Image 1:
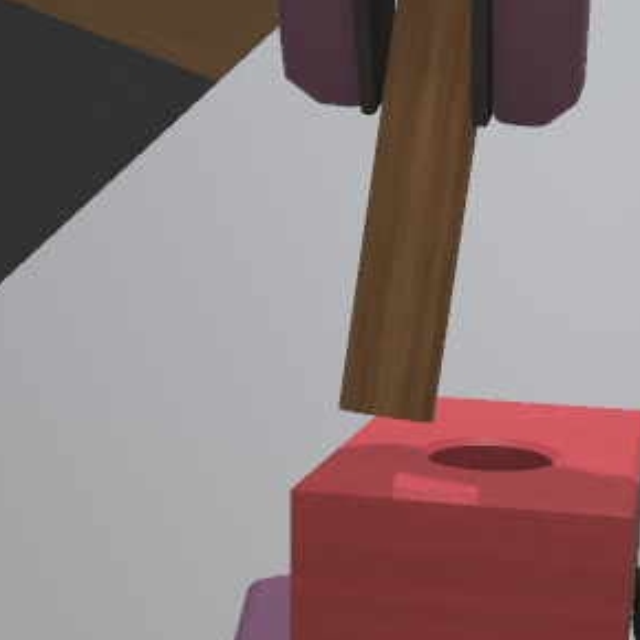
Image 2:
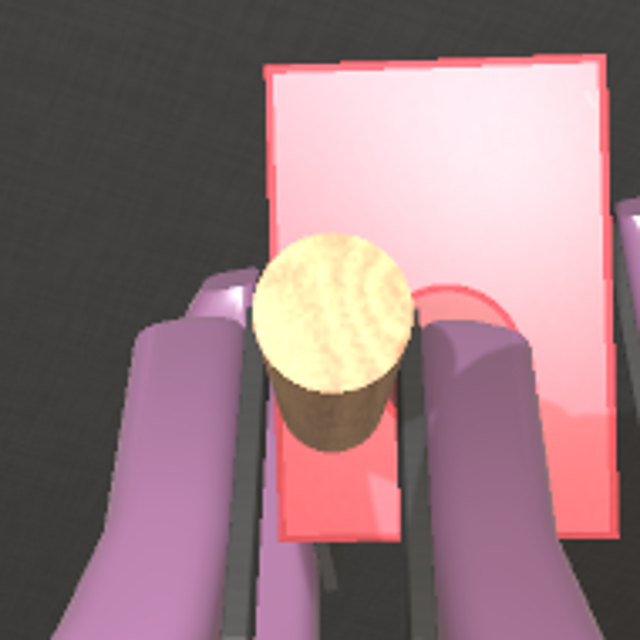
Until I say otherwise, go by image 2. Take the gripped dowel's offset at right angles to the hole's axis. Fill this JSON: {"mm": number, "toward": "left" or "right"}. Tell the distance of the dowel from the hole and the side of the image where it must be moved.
{"mm": 8, "toward": "right"}

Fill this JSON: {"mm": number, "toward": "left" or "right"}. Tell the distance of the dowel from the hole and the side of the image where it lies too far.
{"mm": 8, "toward": "left"}

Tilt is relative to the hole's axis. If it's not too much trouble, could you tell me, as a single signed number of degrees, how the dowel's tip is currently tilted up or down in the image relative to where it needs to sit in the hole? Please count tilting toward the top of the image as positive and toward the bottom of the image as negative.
-12°

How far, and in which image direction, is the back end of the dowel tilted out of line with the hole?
5° to the right

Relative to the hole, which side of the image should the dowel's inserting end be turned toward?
Right

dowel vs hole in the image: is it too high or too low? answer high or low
low

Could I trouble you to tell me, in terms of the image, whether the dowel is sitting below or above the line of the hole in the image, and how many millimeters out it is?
Below, 2 mm
